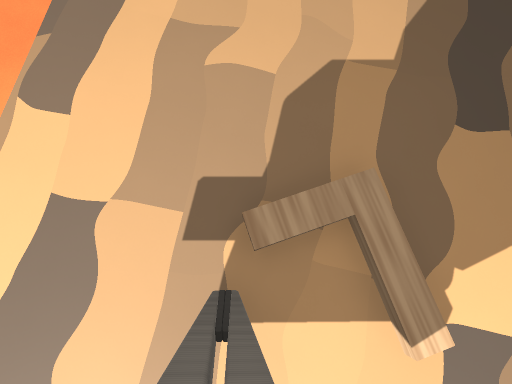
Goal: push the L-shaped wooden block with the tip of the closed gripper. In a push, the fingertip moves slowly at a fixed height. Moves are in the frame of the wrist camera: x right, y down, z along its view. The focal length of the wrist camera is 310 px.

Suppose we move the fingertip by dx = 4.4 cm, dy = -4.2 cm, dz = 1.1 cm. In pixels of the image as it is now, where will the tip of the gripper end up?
(324, 194)

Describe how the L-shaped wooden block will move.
It slides, and turns clockwise by about 30° (seen from above).

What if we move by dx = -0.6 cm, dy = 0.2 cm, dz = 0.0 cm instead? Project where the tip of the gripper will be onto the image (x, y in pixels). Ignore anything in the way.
(211, 300)

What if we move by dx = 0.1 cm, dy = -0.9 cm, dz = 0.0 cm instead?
(228, 274)

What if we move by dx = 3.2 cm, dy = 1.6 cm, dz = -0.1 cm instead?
(302, 333)

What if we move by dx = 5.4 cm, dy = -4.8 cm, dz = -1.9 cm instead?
(371, 179)
